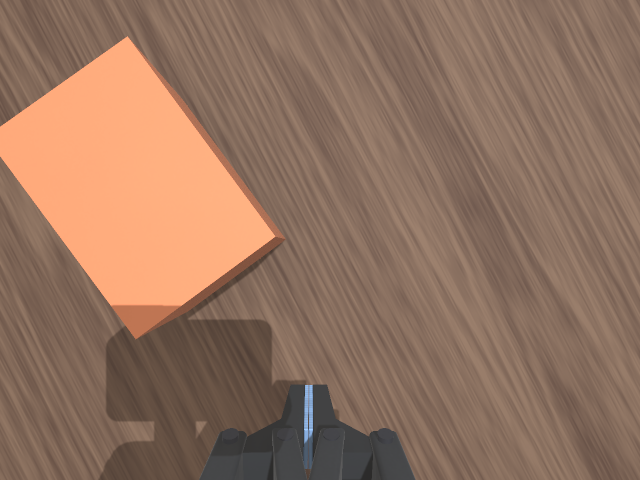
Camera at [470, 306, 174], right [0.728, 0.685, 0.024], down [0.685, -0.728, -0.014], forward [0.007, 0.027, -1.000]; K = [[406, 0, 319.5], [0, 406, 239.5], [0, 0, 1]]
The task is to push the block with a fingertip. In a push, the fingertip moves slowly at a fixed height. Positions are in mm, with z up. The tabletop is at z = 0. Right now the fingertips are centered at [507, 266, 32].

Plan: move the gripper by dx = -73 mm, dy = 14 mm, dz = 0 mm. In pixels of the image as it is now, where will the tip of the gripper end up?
[183, 227]

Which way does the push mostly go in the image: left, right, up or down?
up

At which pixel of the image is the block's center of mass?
[163, 197]

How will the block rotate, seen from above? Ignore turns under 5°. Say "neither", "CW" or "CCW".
neither

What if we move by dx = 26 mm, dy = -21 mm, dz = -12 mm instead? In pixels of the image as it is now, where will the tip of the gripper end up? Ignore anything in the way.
[320, 478]

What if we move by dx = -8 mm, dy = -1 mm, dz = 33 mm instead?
[282, 431]

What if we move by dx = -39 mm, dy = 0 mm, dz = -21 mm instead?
[237, 314]

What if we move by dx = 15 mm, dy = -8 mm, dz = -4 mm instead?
[323, 442]

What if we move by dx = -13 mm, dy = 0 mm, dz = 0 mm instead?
[281, 376]
